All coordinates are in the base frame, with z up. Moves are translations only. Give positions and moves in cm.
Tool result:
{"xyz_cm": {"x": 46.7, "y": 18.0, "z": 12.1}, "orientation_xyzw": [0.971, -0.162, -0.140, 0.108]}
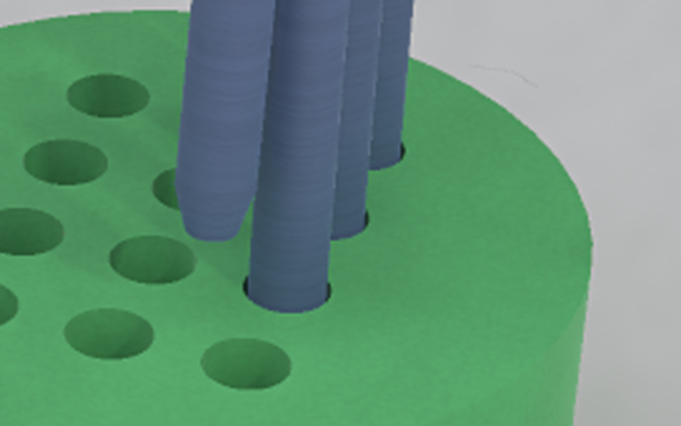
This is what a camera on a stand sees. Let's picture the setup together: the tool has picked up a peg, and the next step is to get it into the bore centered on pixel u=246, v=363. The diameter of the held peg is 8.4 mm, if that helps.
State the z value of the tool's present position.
12.1 cm
